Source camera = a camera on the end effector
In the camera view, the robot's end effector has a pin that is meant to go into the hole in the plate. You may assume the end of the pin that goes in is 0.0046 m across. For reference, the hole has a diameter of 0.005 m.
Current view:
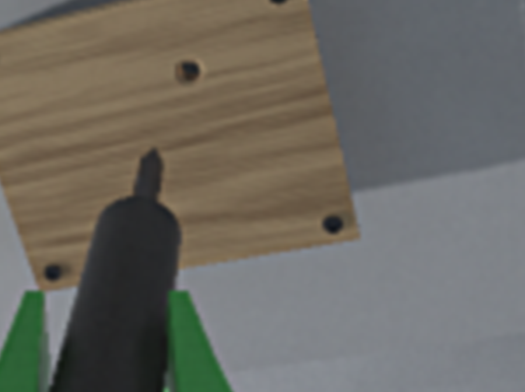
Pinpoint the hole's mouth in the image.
[189, 72]
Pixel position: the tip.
[154, 148]
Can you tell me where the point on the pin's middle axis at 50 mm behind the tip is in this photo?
[123, 307]
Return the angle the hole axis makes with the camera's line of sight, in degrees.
19.9 deg
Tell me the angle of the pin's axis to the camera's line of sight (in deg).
26.1 deg
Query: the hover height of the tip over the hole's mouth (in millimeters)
42.6 mm
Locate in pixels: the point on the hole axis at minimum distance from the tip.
[168, 148]
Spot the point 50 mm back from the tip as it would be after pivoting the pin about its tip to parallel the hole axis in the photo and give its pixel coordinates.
[108, 298]
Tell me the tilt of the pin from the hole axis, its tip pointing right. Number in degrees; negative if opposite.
-2.6
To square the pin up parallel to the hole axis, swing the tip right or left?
right
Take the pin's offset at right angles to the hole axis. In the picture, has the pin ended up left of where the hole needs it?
Yes
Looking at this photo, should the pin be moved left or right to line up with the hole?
It should be moved right.
